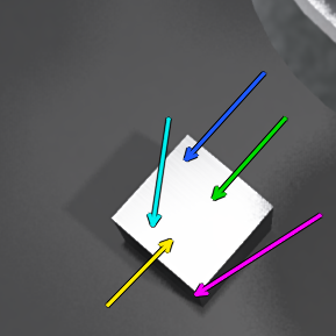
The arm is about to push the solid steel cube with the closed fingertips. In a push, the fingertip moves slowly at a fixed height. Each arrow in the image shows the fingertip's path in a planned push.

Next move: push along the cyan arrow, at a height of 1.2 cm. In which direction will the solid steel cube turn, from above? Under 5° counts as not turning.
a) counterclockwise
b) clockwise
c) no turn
a
